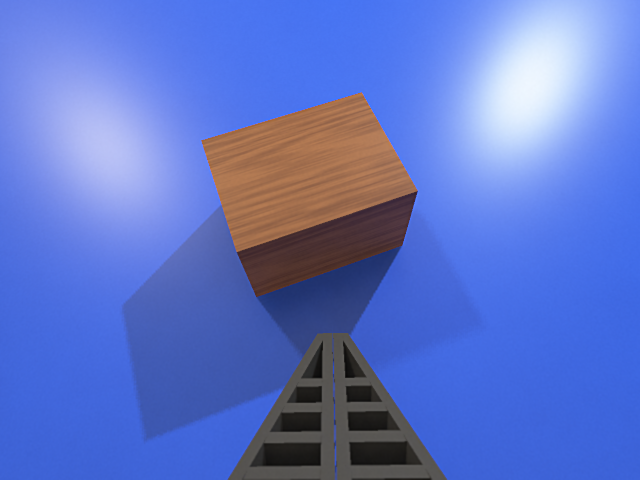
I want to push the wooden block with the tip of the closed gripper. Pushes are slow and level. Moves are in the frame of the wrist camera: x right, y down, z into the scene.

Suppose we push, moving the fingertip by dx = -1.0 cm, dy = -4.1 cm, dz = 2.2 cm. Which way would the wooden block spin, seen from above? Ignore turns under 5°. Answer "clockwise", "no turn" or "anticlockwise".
clockwise
